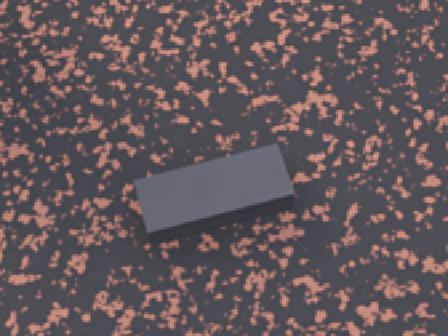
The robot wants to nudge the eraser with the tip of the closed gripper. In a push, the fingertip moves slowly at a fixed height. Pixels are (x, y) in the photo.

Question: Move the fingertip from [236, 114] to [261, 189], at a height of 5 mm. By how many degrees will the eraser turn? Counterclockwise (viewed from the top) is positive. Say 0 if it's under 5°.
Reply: -40
